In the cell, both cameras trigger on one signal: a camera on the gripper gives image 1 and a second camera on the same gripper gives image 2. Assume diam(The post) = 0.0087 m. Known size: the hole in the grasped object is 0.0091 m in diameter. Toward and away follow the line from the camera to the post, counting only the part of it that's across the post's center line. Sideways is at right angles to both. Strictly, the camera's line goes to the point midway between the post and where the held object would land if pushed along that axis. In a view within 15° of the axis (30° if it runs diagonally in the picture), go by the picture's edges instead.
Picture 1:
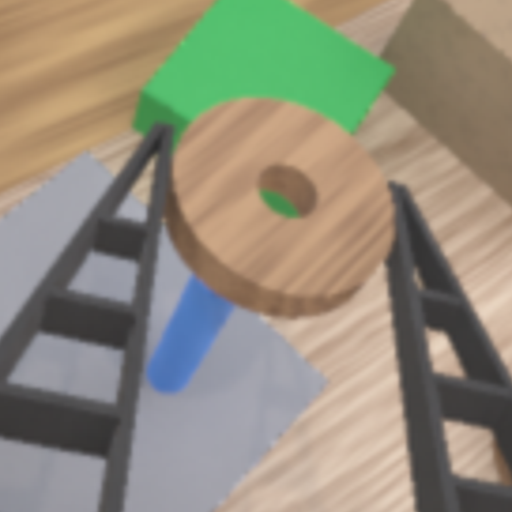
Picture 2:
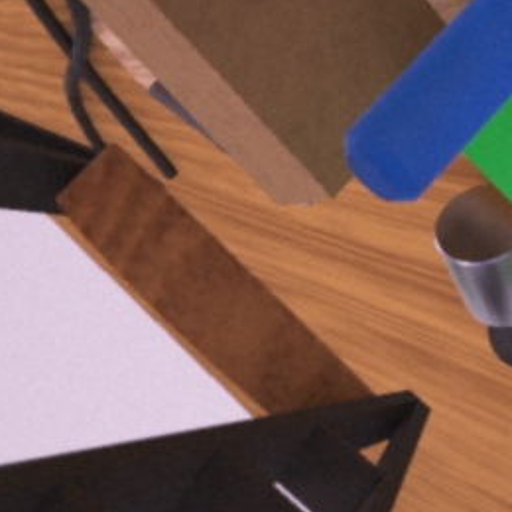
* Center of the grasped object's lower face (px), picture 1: [270, 217]
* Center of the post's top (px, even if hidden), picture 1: [225, 268]
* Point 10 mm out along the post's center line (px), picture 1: [239, 242]
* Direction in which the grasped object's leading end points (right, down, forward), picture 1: [-0.35, 0.58, 0.74]
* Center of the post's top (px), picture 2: [370, 178]
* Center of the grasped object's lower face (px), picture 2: [252, 274]
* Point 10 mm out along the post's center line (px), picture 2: [296, 258]
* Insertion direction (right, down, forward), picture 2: [0.63, -0.74, 0.23]
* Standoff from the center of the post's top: 1.3 cm
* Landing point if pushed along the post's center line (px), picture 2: [345, 176]
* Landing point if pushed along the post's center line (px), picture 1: [250, 251]
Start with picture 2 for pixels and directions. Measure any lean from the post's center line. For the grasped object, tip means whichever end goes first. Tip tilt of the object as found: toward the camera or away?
As found, the tip is tilted 11° toward the camera.
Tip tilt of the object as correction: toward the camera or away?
As correction, the tip should be tilted 11° away from the camera.
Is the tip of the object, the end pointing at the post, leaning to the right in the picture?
Yes
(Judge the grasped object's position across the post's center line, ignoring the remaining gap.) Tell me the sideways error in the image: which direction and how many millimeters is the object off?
Left, 2 mm
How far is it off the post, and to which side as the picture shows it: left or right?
2 mm to the left
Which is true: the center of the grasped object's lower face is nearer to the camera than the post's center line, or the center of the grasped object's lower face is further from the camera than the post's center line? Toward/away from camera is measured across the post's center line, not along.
Further
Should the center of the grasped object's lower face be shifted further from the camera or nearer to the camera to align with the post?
Nearer
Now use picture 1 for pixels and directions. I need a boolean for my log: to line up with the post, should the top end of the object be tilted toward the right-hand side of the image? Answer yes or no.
no
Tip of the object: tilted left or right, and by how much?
Left by 2°
